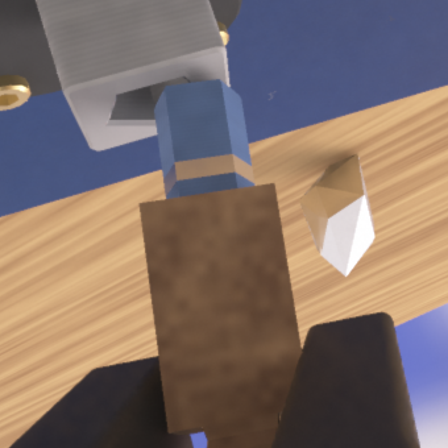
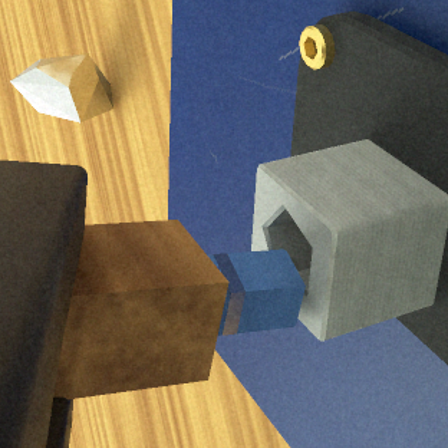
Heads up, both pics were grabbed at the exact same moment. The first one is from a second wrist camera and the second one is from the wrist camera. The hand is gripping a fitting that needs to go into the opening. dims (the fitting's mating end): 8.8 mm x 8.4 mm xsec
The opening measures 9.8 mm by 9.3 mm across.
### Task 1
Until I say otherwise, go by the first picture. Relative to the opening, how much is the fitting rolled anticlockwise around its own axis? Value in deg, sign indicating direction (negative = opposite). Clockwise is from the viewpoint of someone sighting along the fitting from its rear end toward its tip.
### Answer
2
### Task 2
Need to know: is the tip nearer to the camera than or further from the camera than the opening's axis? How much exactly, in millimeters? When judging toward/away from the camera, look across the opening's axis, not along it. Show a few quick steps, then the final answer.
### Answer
The first picture: tip at (196, 95), opening at (155, 104)
The second picture: tip at (285, 288), opening at (287, 250)
Let g be the gap along the axis, d the offset away from the first picture's camera, and s the offset to the right in the first picture
s ≈ 4.1 mm
In the first picture it looks 0.3 mm out along the axis: 0.91 g + 0.41 d - 0.01 s = 0.3
In the second picture it looks 4.0 mm across the axis (down is positive): -0.62 d + 0.79 s = 4.0
Solving: g = 0.9 mm, d = -1.2 mm
Final answer: Nearer, 1.2 mm
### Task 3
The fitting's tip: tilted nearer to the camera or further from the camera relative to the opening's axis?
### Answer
Nearer
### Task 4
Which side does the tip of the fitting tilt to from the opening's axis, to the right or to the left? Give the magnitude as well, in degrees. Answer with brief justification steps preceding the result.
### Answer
Tip at (196, 95)
30 mm back along its center line: (239, 393)
If it were straight, that would be at (291, 377)
The difference has a component of 54.1 px to the left
At about 10.9 px/mm, that's 54.1 / 10.9 = 5.0 mm
Its rear end leans asin(5.0 / 30) = 10° that way, so its tip points to the right
Final answer: Right, 10°
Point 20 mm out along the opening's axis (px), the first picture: (215, 286)
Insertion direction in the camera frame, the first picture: [-0.35, -0.90, 0.25]
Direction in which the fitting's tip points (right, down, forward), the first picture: [-0.19, -0.96, 0.23]
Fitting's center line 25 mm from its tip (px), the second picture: (83, 307)
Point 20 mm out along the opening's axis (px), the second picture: (130, 294)
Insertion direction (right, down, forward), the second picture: [0.91, -0.17, 0.37]
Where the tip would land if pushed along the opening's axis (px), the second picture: (291, 286)
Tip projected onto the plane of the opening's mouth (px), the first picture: (193, 87)
